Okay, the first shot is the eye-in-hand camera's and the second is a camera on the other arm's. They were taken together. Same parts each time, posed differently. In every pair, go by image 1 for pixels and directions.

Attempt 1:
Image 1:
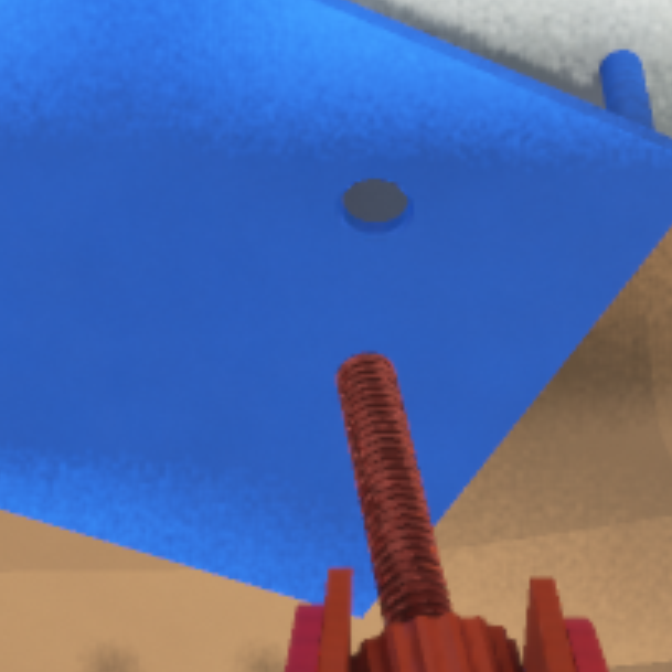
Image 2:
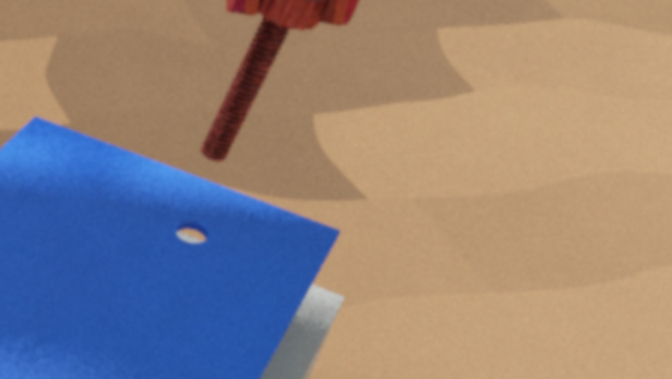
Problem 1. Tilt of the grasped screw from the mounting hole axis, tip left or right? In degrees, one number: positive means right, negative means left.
-11
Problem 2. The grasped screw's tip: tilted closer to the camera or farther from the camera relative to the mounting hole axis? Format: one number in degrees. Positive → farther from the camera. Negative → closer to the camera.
1

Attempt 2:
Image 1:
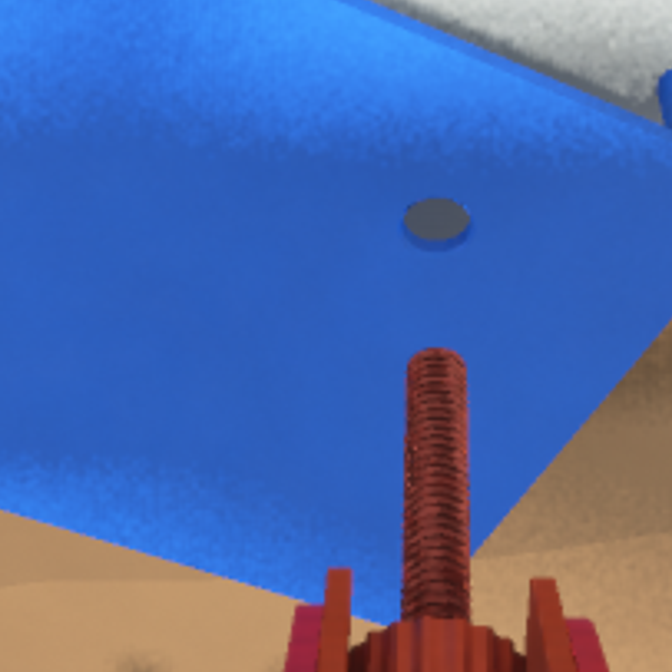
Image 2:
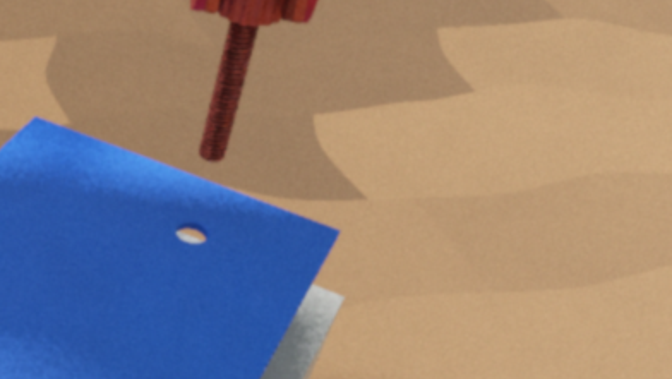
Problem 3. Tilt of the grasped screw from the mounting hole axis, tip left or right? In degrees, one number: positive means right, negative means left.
0
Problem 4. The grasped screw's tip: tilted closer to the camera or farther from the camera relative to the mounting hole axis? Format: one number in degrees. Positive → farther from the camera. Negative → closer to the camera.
0

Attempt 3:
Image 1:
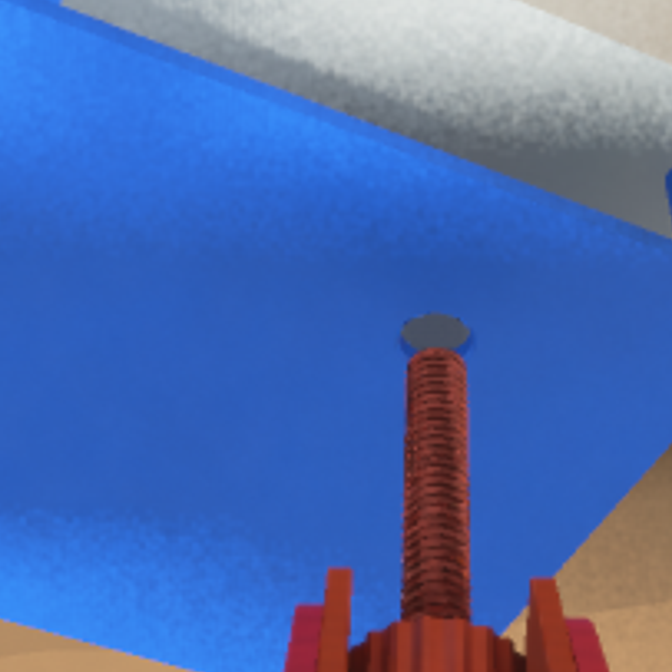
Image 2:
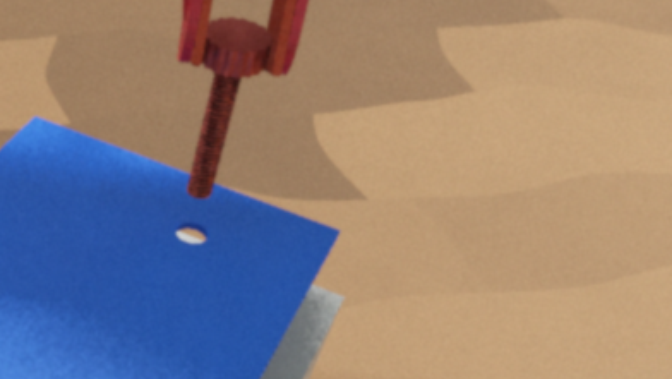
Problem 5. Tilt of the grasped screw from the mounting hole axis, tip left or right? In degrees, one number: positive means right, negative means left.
0
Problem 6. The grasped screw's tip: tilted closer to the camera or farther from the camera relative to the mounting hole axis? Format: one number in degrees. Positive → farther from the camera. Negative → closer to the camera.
0

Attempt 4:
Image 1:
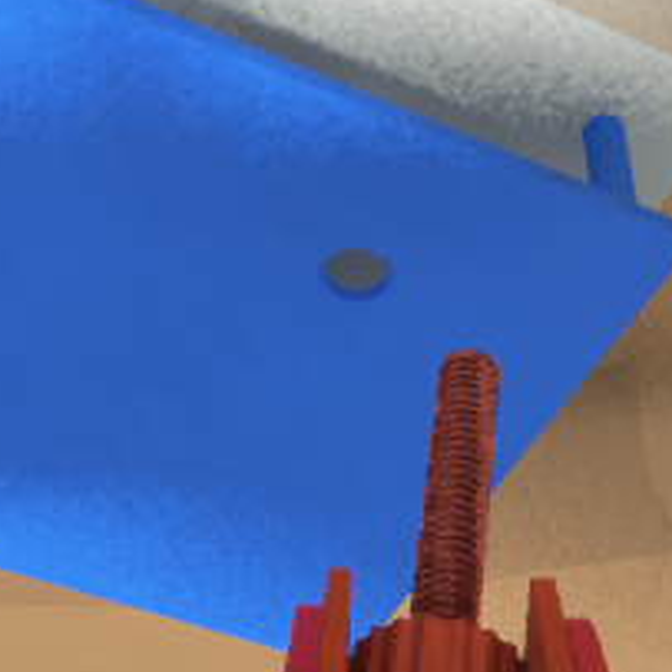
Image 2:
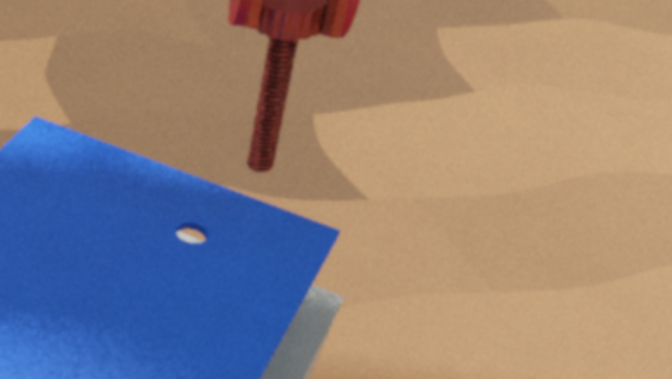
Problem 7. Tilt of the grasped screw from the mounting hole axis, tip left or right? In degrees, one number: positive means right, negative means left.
5
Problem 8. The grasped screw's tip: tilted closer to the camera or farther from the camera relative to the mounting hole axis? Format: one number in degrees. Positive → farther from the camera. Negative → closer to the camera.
0

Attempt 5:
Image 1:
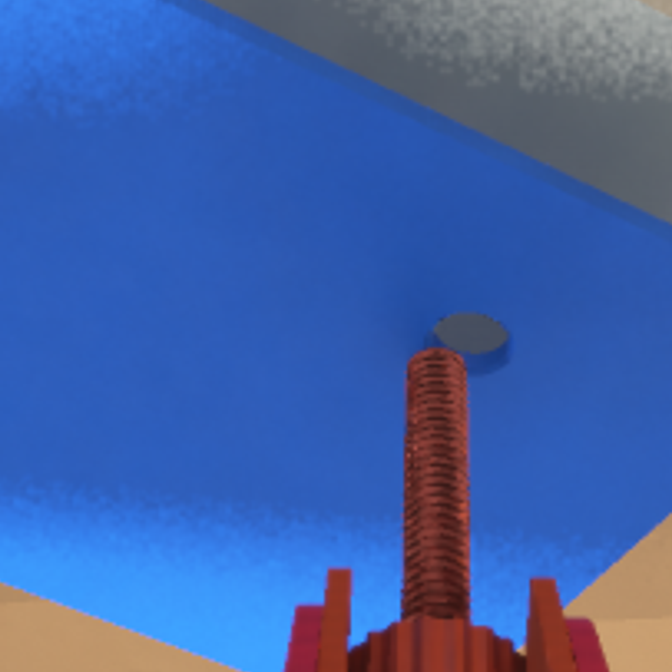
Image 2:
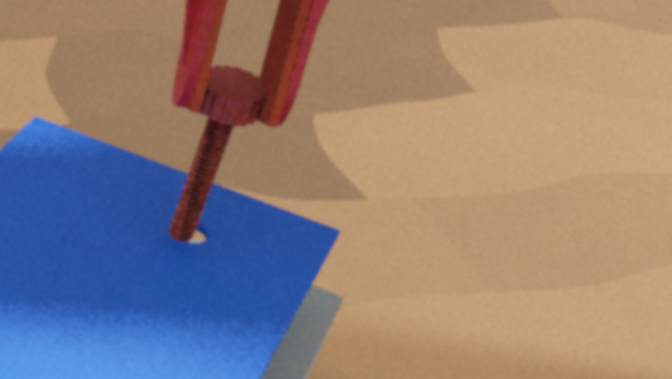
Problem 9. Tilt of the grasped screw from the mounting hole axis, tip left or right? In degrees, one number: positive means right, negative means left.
-5
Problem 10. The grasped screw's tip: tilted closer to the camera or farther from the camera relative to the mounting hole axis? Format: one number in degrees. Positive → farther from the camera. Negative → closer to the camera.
2
